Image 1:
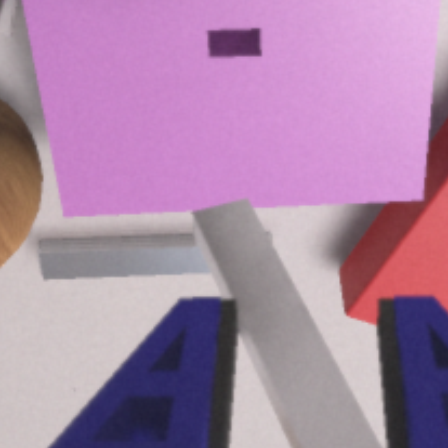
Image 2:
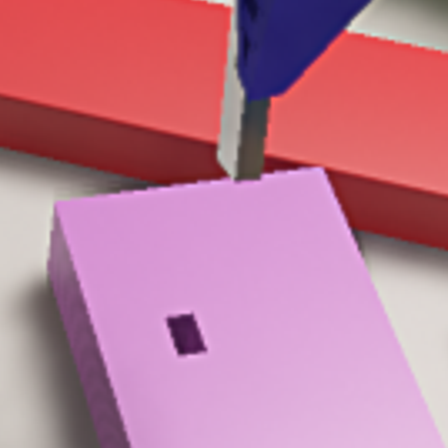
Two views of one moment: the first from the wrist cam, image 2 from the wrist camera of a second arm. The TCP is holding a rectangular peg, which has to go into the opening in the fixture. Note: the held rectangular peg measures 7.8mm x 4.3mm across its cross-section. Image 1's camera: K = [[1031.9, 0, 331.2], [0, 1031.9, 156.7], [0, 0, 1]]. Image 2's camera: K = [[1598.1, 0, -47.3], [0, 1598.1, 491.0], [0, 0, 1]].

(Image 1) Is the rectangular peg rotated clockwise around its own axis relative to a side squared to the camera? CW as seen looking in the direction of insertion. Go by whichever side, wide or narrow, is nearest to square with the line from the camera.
yes
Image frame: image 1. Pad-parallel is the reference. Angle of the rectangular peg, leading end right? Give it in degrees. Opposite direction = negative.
-21.5
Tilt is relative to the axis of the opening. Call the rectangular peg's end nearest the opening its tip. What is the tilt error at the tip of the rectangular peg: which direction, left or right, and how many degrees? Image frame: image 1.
Left, 17.5°
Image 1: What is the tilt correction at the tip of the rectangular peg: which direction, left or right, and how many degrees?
Right, 17.5°
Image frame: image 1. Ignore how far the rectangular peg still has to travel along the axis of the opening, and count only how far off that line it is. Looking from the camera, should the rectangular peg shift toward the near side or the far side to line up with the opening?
Near side
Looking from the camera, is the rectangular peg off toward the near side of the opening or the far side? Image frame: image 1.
Far side
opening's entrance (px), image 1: (234, 43)
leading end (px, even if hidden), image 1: (219, 214)
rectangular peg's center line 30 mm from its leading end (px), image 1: (300, 377)
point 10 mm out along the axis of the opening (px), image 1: (235, 75)
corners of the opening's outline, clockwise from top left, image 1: (207, 30), (260, 28), (261, 55), (208, 57)
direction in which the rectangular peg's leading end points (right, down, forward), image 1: [-0.39, -0.58, 0.72]
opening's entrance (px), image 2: (185, 334)
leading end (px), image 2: (238, 171)
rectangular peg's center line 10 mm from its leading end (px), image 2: (245, 110)
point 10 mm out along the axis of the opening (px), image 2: (194, 297)
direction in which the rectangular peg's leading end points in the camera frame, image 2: [0.02, 0.77, 0.64]
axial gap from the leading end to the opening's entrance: 0.0426 m
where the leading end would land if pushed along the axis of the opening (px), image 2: (195, 346)
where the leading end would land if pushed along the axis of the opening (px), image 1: (218, 48)
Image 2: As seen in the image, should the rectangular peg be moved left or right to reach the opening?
Left
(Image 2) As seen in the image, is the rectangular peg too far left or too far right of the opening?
Too far right
